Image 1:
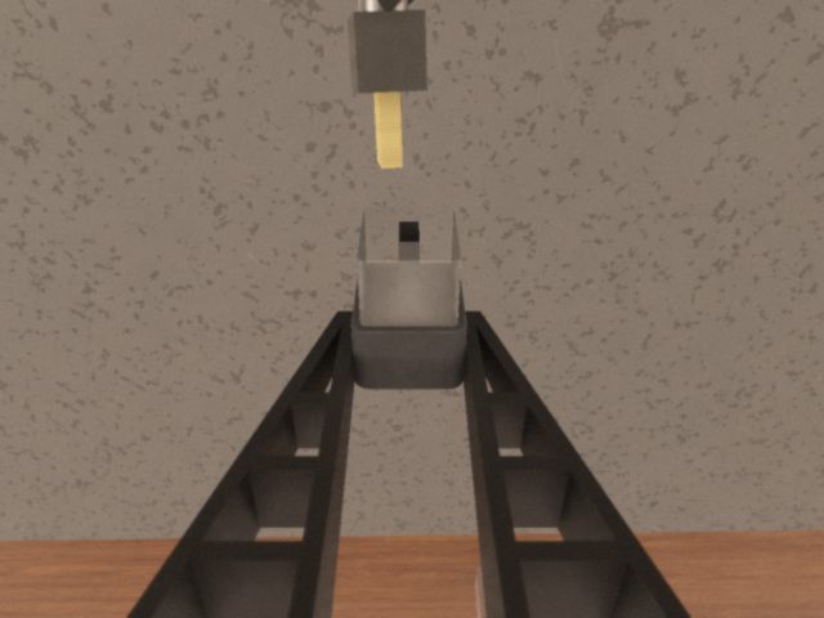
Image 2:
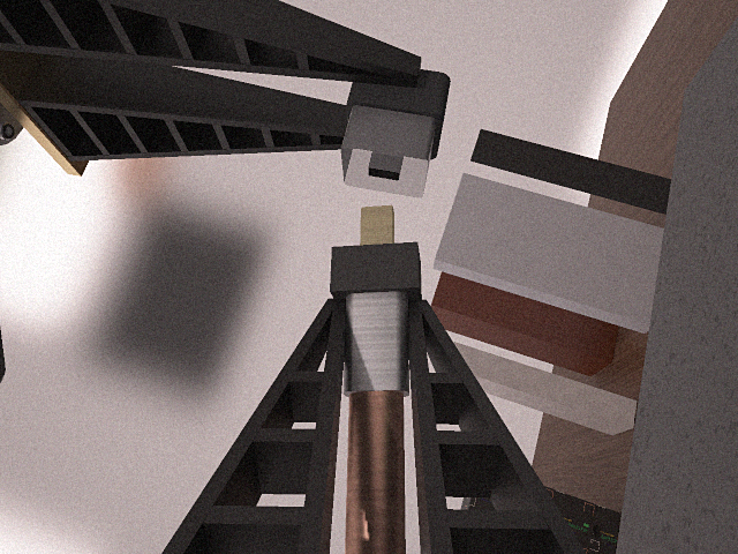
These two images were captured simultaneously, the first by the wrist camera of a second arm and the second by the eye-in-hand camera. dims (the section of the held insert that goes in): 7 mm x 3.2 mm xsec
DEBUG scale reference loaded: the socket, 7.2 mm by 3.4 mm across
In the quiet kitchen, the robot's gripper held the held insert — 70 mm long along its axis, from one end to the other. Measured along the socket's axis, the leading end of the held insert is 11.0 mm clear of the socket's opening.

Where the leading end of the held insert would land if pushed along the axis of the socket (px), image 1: (390, 229)

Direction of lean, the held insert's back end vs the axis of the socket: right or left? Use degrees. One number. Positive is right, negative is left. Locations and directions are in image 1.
-1.8
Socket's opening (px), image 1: (408, 231)
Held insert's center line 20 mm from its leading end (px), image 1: (383, 21)

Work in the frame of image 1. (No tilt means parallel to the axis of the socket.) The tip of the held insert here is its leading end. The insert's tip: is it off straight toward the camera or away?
Toward, by 11.1°.

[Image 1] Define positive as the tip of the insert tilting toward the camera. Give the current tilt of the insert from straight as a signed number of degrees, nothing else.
11.1
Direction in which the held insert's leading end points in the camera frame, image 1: [0.03, 0.93, 0.37]
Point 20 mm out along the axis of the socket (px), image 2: (365, 251)
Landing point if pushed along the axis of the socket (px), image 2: (387, 167)

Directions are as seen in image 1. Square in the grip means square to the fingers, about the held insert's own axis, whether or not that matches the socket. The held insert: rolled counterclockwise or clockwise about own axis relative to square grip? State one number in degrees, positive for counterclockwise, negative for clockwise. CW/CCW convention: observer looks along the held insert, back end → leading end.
8.0
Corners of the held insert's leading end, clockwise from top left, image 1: (377, 161), (397, 160), (402, 167), (381, 168)
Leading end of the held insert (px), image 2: (377, 209)

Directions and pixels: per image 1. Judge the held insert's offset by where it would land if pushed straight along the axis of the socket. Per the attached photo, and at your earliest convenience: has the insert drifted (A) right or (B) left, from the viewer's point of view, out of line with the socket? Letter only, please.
B

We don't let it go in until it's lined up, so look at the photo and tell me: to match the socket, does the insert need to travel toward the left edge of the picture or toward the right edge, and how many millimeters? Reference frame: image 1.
Toward the right edge, 3 mm

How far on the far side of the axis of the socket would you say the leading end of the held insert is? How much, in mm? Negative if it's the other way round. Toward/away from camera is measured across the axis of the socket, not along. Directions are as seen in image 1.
1

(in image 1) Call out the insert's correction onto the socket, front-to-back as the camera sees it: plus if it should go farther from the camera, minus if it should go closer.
-1 mm
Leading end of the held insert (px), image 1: (389, 164)
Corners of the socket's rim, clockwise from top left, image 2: (368, 167), (399, 172), (398, 180), (368, 175)
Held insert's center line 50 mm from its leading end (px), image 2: (375, 448)
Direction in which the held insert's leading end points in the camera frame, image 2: [0.02, -0.91, 0.42]

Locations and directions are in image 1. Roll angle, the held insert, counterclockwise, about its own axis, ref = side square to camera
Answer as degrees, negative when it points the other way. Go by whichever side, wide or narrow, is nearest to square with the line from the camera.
5.7
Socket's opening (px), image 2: (383, 174)
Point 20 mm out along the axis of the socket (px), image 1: (408, 106)
